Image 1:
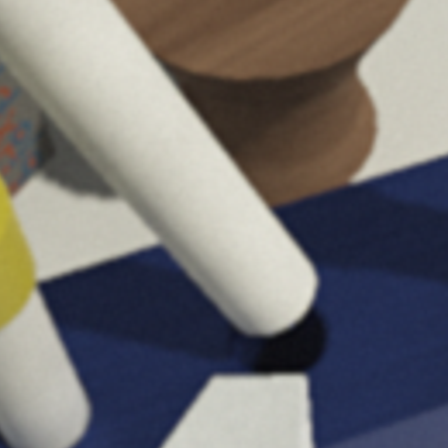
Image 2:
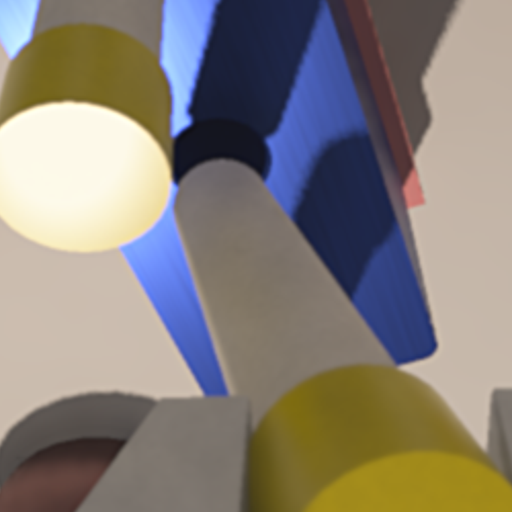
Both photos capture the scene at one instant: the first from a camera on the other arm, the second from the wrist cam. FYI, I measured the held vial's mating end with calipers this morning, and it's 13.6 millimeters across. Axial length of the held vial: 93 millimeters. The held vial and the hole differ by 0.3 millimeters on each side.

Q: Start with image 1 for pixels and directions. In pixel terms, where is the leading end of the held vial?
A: [275, 297]
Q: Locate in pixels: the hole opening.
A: [278, 333]
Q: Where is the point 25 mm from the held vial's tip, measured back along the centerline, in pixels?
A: [187, 191]
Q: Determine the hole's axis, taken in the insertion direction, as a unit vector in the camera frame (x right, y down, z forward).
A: [-0.03, 0.54, 0.84]
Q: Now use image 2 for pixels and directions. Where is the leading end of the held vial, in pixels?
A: [220, 206]
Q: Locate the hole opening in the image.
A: [218, 161]
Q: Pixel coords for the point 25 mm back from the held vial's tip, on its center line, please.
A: [246, 257]
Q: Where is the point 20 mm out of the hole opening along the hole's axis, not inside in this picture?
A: [220, 250]
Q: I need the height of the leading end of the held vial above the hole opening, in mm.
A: 10.6 mm
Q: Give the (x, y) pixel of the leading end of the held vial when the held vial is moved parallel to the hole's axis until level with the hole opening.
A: [220, 161]
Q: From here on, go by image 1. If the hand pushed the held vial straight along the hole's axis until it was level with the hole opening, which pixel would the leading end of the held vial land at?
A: [278, 332]
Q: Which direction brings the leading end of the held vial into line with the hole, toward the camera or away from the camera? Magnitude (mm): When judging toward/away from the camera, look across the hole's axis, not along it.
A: Toward, 0.2 mm
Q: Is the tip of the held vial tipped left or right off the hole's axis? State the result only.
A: Right
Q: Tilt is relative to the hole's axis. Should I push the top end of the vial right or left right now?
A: Right
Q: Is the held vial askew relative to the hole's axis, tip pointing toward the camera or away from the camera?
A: Toward
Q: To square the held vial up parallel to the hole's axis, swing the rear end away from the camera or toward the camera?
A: Toward
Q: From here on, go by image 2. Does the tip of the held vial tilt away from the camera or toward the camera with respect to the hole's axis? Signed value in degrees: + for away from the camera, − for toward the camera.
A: 24
